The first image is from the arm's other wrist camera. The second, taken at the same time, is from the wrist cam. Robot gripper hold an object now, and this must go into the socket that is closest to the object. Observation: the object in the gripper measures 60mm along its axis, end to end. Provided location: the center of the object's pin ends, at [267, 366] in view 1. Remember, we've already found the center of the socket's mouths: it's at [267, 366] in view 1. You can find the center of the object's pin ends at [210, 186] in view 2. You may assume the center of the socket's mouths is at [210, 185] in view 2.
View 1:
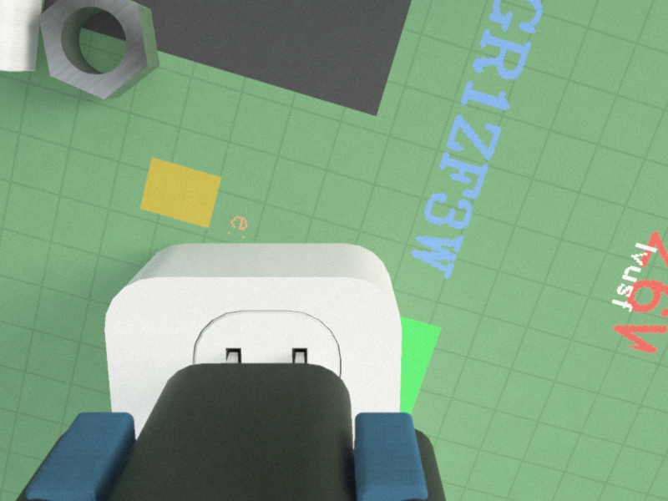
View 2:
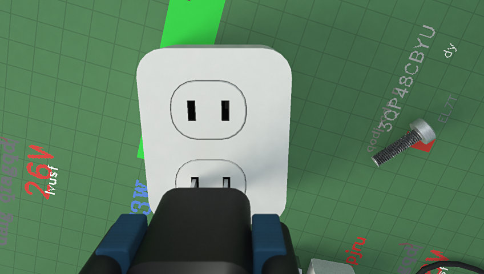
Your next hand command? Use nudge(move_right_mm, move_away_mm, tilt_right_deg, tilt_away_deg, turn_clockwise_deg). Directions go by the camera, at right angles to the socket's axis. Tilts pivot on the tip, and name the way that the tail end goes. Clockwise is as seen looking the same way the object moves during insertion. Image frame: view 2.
nudge(0.1, -0.1, 0, 0, 0)
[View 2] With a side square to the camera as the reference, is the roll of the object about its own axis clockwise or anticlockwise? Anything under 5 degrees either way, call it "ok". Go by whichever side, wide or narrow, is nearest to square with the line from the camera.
anticlockwise
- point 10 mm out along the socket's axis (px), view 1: [261, 389]
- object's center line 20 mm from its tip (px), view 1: [256, 416]
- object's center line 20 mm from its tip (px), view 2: [205, 212]
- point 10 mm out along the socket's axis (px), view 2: [208, 197]
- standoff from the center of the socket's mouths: 0.2 mm
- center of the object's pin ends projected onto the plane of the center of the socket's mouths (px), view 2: [210, 185]
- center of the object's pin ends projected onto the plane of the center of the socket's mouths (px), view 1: [267, 366]
